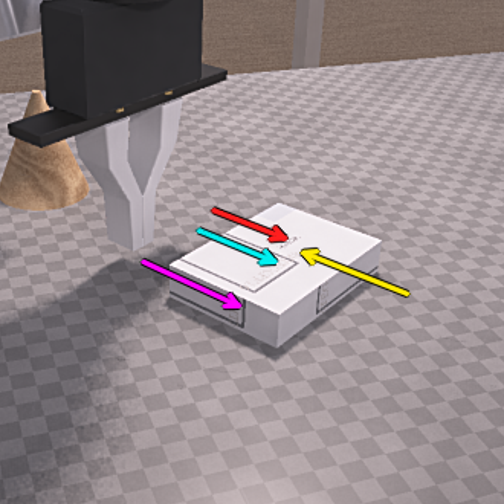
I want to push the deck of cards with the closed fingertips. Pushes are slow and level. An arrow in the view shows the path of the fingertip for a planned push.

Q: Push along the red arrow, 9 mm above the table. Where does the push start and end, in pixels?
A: From (213, 210) to (284, 238)

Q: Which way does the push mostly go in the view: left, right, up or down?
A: right

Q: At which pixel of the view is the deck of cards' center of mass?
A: (277, 267)

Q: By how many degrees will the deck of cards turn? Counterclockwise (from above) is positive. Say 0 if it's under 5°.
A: -19
